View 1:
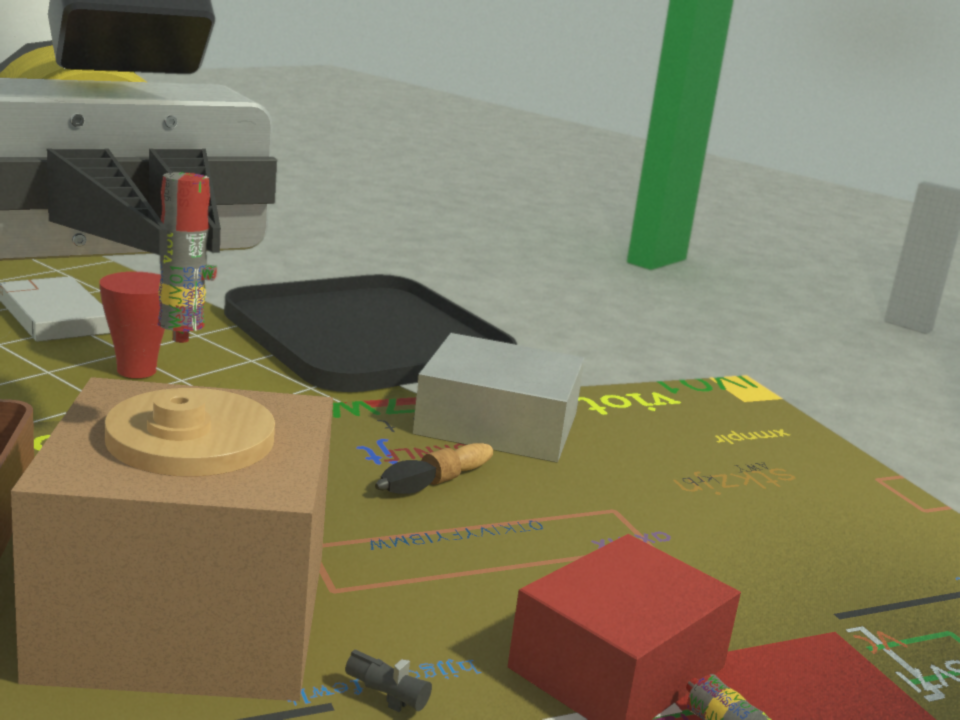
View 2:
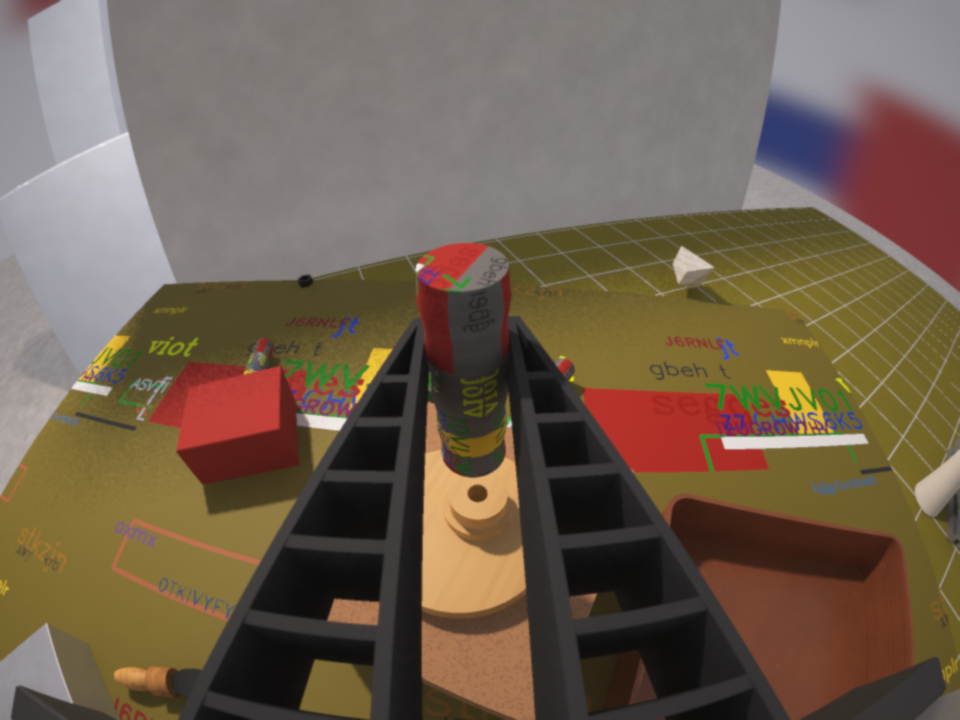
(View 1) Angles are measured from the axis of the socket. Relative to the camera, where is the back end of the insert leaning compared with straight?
Away from the camera
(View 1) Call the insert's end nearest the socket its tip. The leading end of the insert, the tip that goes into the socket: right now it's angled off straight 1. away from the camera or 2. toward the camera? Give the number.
2
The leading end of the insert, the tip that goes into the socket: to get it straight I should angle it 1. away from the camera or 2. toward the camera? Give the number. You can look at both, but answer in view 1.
1
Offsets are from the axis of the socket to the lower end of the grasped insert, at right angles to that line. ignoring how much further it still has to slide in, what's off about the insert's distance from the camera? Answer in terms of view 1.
it's too far
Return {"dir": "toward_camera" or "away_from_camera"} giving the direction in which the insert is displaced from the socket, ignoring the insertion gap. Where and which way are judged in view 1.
{"dir": "away_from_camera"}
